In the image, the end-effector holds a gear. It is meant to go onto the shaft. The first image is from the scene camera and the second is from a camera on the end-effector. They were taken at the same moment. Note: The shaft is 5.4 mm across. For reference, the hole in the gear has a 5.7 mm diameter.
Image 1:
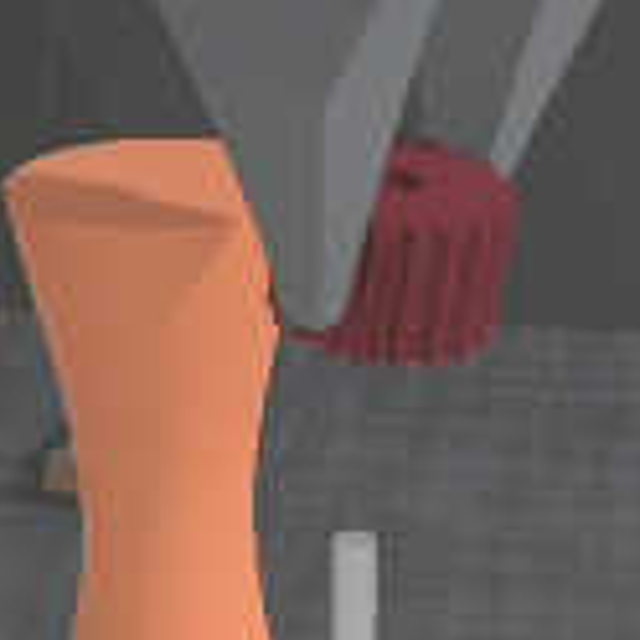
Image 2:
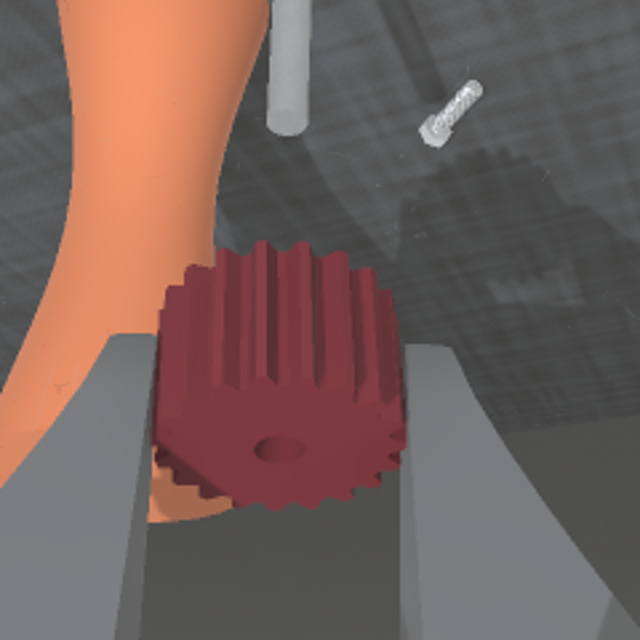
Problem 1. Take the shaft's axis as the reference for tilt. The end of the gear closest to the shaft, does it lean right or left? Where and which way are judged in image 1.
It leans left.

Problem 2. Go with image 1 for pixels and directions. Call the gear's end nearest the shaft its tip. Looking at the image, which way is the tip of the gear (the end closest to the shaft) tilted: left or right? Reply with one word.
left

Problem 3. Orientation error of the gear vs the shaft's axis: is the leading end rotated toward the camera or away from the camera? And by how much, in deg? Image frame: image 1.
away, 7°

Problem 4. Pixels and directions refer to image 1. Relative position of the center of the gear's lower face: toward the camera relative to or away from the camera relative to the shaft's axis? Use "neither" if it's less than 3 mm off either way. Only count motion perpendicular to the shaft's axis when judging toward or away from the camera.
neither

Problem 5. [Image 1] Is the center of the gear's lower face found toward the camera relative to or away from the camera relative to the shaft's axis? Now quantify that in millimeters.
toward, 1.7 mm

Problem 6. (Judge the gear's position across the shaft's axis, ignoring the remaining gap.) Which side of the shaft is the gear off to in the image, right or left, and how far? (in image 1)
Right, 2.9 mm

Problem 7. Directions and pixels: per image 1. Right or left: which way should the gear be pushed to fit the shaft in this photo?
It should be pushed to the left.
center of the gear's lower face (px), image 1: [379, 312]
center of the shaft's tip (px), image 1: [354, 539]
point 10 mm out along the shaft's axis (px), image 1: [355, 467]
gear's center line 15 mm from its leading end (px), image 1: [396, 202]
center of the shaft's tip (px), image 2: [287, 123]
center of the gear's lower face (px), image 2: [278, 320]
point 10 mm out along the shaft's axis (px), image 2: [284, 185]
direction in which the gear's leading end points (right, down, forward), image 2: [-0.01, -0.83, 0.56]
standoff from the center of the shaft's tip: 31.5 mm
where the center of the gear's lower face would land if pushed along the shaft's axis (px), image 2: [287, 106]
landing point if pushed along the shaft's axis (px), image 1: [377, 545]
